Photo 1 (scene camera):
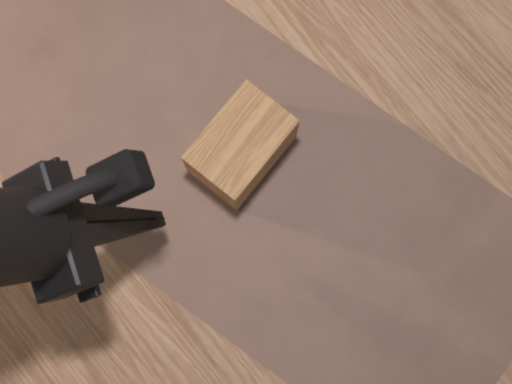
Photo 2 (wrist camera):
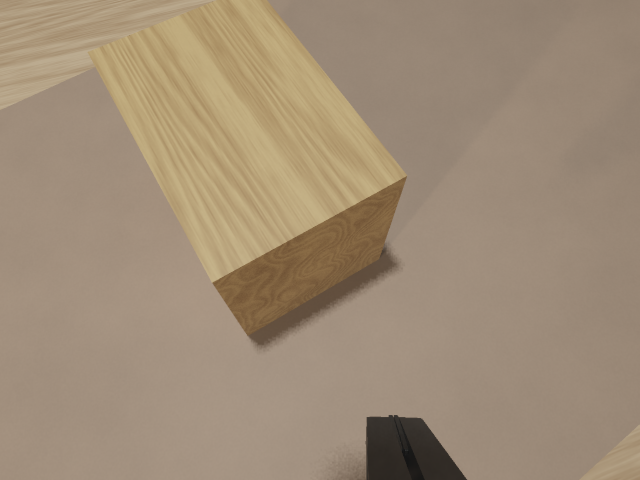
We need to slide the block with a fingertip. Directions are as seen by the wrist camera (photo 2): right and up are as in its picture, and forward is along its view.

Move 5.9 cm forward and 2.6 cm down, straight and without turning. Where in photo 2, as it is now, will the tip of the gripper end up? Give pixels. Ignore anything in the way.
(366, 431)

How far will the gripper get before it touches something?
About 5.6 cm

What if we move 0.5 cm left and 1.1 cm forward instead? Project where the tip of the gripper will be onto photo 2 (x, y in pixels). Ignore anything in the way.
(367, 409)
